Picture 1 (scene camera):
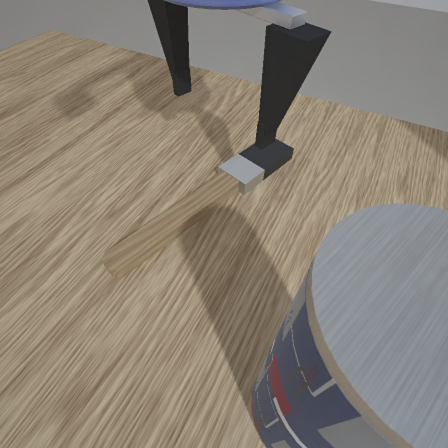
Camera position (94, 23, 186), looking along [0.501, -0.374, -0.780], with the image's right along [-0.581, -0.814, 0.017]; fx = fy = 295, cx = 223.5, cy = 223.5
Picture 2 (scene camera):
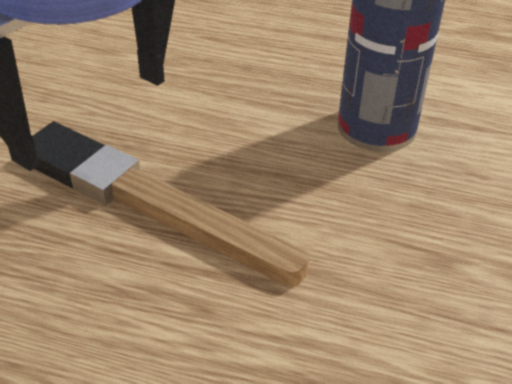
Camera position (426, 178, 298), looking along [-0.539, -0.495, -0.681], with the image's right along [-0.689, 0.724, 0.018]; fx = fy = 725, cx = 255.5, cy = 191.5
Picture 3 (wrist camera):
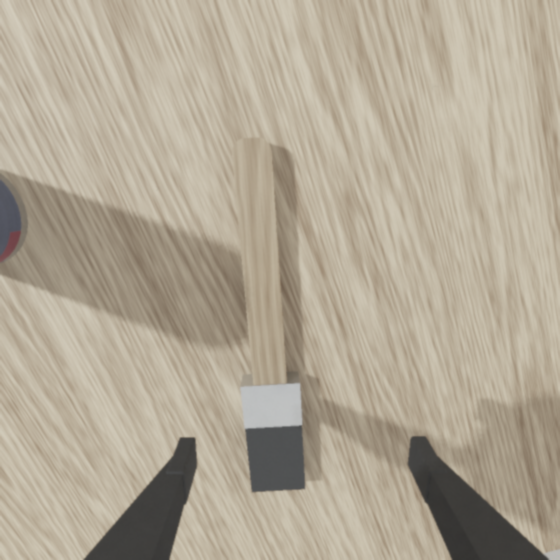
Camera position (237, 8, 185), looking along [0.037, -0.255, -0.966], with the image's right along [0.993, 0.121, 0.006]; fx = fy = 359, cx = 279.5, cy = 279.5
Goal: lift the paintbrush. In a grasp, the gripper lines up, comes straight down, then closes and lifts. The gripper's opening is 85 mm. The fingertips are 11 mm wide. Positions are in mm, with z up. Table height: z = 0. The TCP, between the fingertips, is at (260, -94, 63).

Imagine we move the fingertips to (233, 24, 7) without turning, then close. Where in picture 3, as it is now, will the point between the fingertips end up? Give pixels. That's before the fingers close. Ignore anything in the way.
(273, 147)

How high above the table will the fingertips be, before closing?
7 mm

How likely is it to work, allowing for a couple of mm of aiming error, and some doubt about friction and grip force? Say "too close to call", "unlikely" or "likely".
likely

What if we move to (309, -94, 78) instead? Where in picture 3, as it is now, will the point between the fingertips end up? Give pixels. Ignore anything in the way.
(437, 492)

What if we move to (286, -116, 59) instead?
(355, 491)
